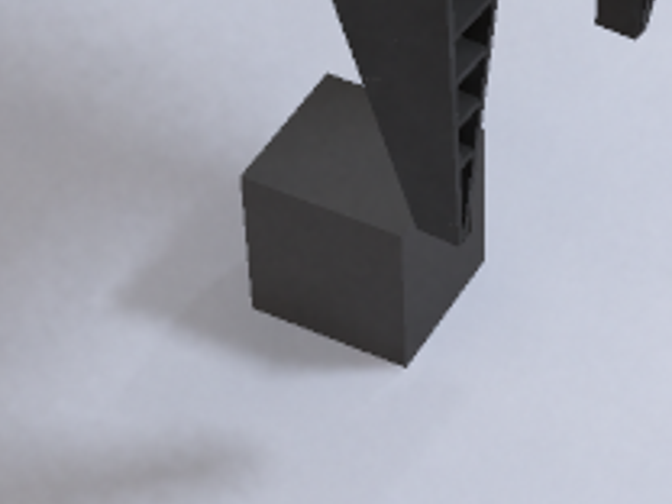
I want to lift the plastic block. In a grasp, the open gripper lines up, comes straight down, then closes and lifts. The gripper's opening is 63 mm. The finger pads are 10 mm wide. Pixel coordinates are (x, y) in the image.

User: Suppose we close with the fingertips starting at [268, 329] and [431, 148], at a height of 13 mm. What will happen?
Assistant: It's held firmly, and lifts cleanly.
